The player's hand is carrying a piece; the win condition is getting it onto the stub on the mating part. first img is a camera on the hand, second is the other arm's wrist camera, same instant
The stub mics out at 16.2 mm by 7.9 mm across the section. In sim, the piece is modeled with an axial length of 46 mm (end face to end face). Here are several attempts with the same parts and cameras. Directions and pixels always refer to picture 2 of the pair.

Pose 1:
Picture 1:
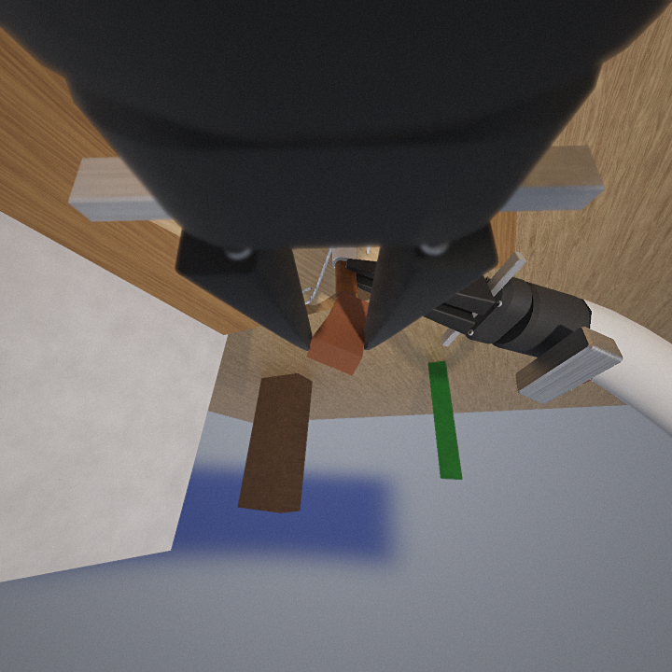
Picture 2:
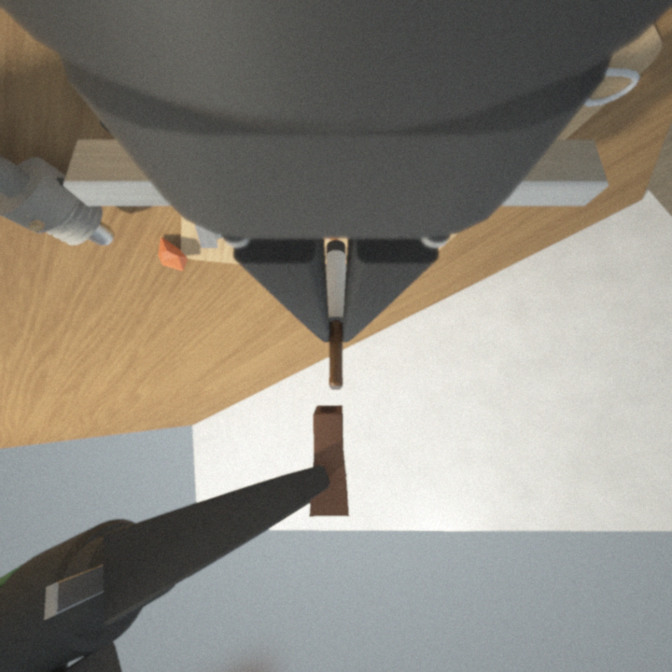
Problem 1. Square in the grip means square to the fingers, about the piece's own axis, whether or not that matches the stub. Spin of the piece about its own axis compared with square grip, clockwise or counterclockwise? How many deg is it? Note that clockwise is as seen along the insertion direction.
clockwise, 16 deg
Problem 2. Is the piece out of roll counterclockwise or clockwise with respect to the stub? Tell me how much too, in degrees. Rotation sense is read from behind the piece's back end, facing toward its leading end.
counterclockwise, 1 deg
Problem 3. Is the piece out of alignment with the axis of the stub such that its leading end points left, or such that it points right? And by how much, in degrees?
left, 1 deg
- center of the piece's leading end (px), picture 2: (328, 409)
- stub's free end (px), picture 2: (336, 388)
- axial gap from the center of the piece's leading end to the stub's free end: 11.6 mm

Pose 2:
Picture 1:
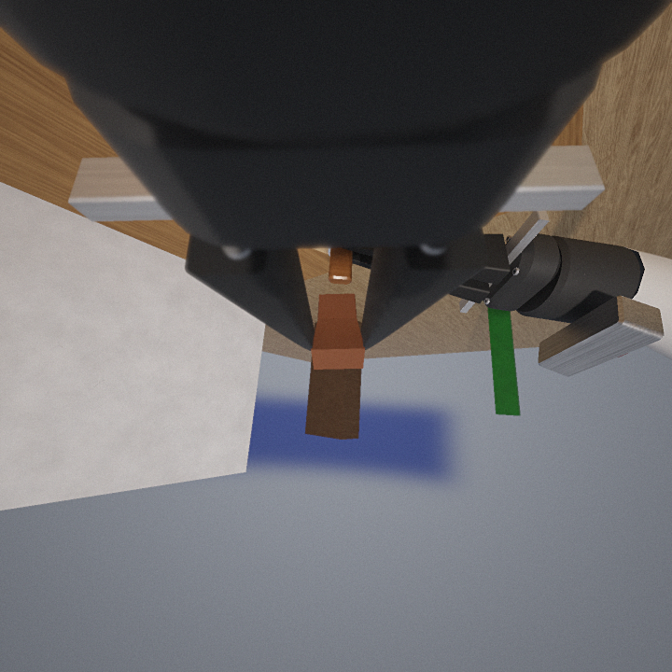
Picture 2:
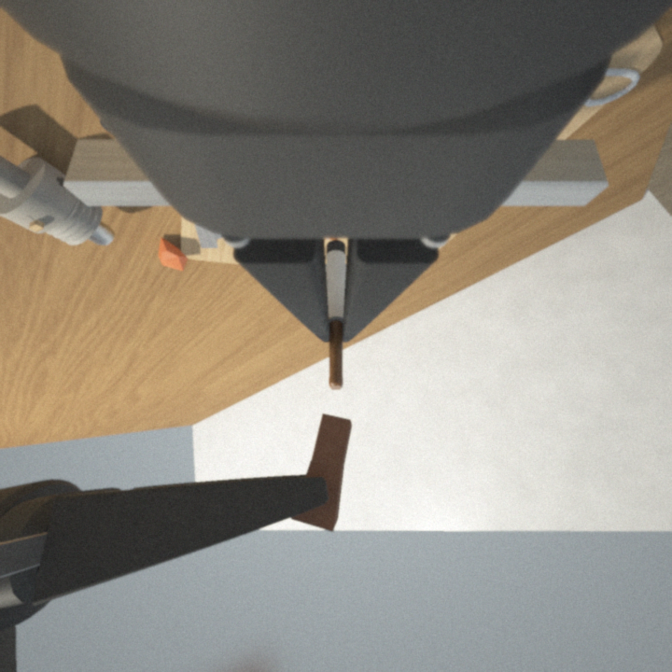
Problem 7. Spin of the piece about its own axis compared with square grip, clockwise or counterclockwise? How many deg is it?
0 deg
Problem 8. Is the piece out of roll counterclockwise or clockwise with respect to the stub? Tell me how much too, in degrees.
counterclockwise, 5 deg
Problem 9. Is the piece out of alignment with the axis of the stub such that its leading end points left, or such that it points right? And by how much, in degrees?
right, 13 deg
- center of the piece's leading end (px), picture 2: (338, 419)
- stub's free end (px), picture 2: (336, 388)
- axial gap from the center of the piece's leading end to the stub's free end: 16.3 mm

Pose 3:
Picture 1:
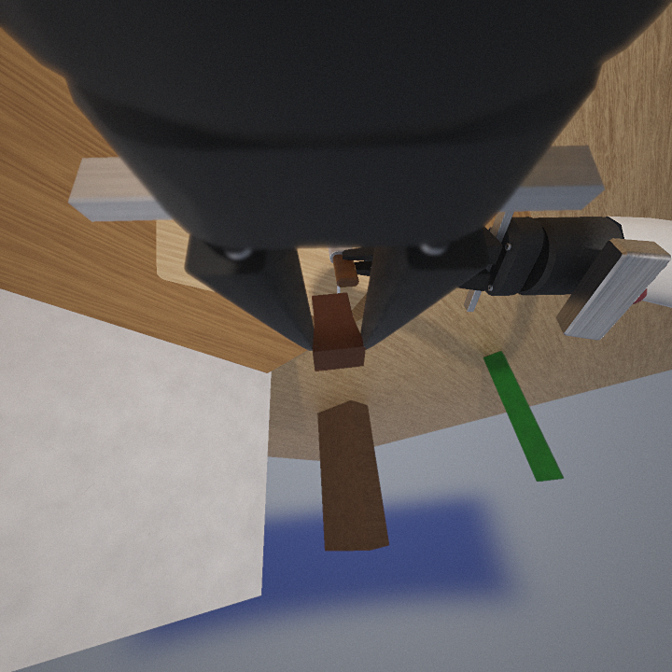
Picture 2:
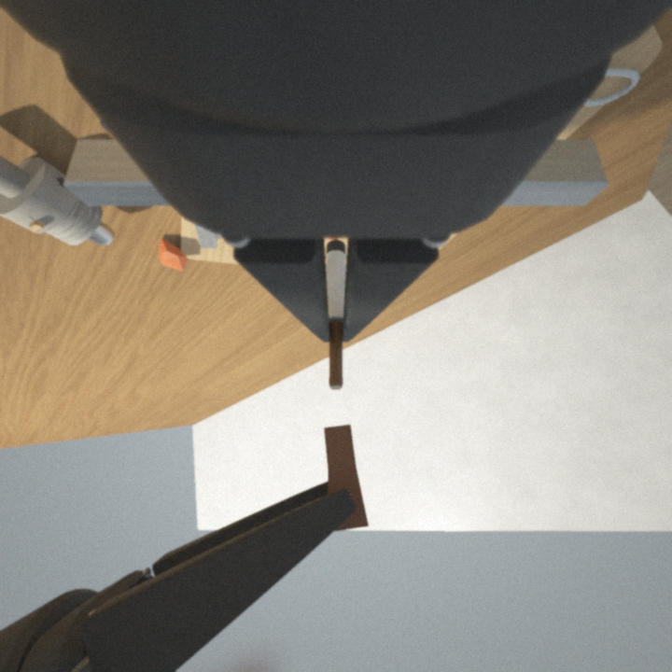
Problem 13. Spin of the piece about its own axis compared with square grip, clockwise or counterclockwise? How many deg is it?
0 deg
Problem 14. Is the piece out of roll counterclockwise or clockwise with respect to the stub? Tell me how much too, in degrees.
0 deg
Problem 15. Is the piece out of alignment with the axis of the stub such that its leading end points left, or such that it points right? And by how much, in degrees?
left, 7 deg
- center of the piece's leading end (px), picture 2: (337, 427)
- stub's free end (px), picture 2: (336, 388)
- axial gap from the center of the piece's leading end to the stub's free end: 19.9 mm

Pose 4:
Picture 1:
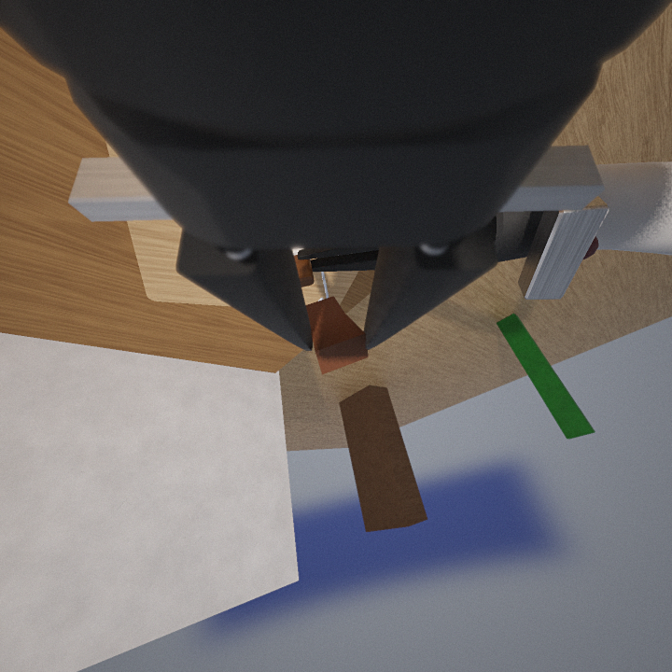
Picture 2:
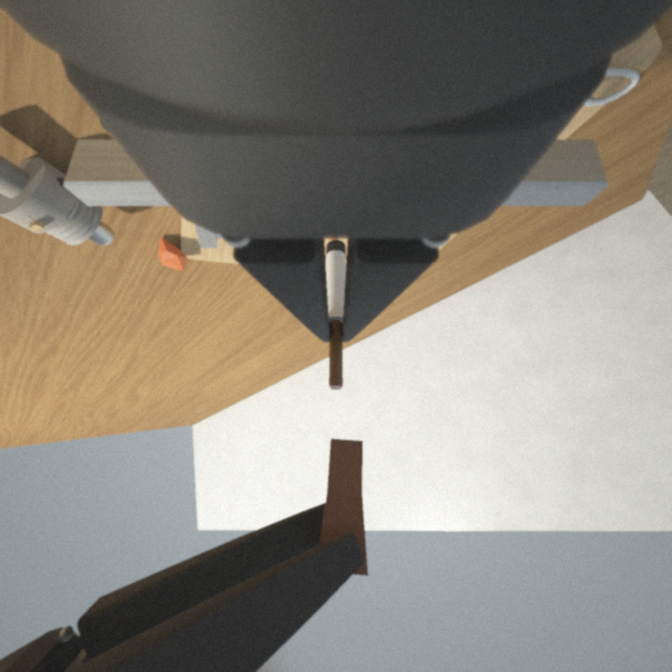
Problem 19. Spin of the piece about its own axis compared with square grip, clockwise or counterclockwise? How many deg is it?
counterclockwise, 8 deg
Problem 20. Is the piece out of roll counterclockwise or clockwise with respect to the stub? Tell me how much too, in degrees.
clockwise, 1 deg
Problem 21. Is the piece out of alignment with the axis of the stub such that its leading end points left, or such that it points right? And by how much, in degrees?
right, 3 deg
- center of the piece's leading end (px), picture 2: (345, 443)
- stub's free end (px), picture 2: (336, 388)
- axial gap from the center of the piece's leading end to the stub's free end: 28.5 mm

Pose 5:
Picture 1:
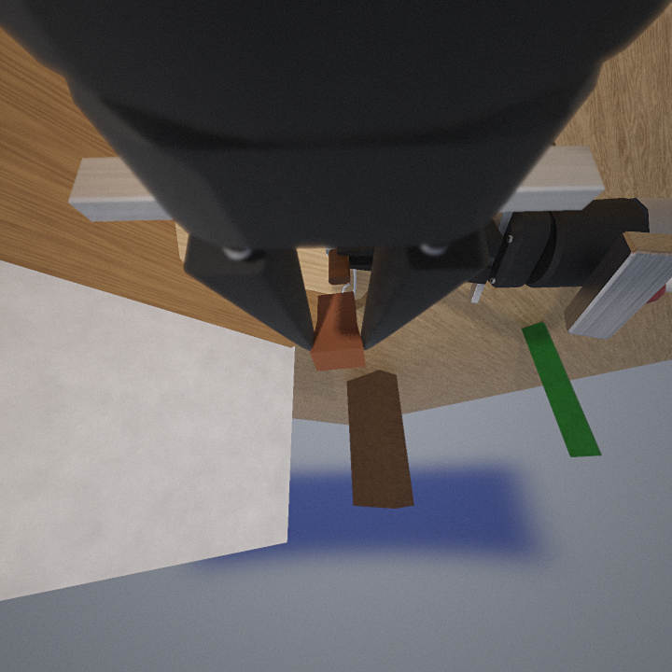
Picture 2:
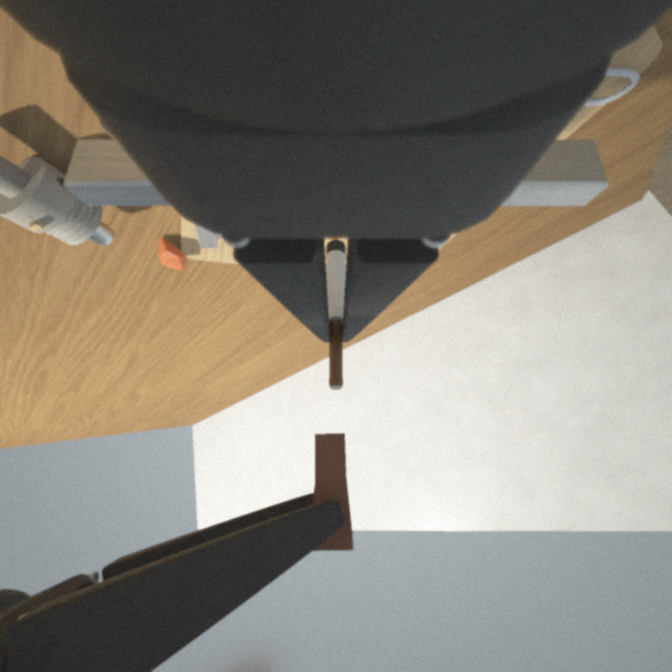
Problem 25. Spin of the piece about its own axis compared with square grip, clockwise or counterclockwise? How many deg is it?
counterclockwise, 8 deg
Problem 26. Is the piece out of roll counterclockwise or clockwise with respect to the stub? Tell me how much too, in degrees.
counterclockwise, 2 deg
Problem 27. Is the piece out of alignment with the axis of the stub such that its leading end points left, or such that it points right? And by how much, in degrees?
left, 1 deg
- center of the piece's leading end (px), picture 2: (330, 433)
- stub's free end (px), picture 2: (336, 388)
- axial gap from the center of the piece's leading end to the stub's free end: 23.7 mm

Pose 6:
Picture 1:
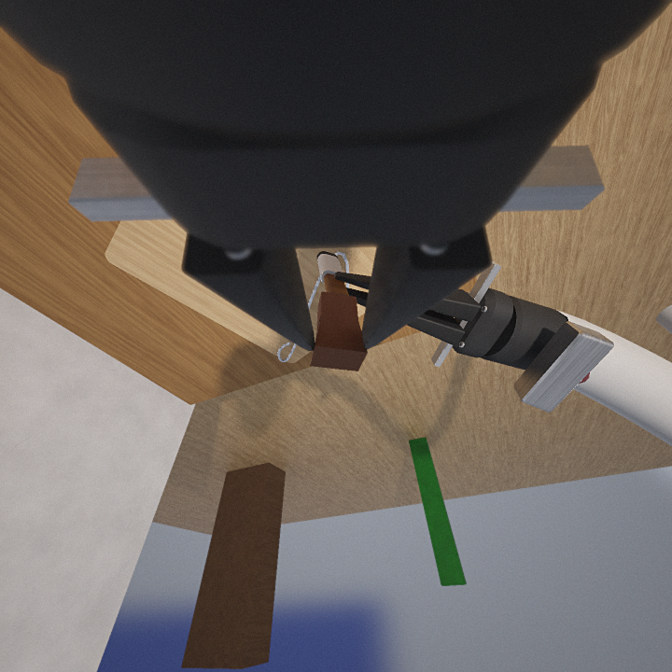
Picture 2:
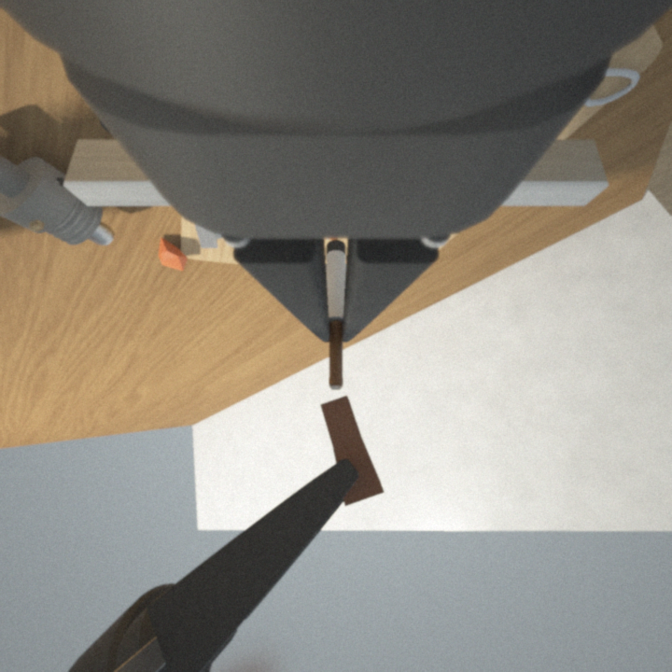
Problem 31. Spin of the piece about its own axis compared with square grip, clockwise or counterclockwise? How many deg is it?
clockwise, 13 deg
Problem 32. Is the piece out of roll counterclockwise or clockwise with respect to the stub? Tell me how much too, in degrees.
counterclockwise, 6 deg
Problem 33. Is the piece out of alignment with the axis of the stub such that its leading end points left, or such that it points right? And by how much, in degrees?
left, 18 deg
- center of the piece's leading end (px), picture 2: (335, 401)
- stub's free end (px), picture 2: (336, 388)
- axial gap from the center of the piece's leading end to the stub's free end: 7.1 mm
